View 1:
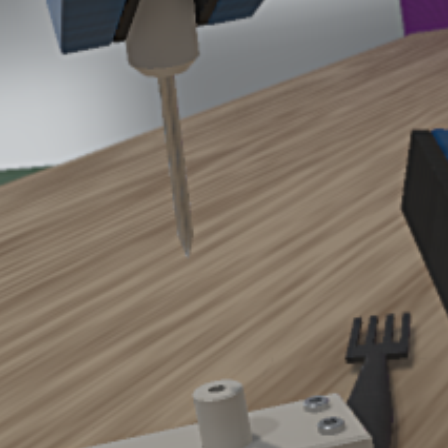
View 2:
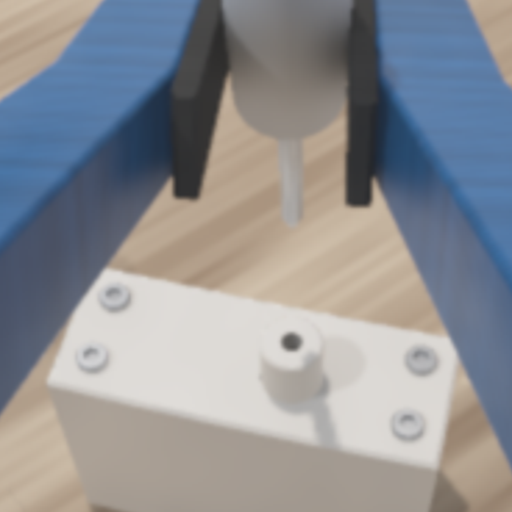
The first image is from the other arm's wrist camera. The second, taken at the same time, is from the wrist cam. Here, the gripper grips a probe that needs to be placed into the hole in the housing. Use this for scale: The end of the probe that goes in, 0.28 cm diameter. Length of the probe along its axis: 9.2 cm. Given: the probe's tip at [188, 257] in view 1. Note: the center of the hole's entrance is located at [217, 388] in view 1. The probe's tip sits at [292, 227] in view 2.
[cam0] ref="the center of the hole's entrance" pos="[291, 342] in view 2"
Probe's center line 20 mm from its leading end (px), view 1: [174, 148]
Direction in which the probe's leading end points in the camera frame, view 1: [0.11, 0.91, 0.40]
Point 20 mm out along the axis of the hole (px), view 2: [291, 262]
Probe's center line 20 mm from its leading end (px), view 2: [290, 156]
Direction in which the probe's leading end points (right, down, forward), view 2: [-0.03, 0.49, 0.87]
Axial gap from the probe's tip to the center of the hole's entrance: 2.33 cm
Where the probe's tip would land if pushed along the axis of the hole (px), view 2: [293, 323]
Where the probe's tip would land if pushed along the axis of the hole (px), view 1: [212, 383]
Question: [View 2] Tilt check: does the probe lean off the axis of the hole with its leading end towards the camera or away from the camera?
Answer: Away
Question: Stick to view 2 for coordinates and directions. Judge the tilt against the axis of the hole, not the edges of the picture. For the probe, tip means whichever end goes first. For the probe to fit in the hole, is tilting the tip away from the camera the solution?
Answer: No
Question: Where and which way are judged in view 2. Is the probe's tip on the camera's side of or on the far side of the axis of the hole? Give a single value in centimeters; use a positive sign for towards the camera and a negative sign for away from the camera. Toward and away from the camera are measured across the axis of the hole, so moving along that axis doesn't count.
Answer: -0.30
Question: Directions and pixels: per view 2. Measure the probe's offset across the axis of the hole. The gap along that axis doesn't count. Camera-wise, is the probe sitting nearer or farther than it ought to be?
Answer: farther
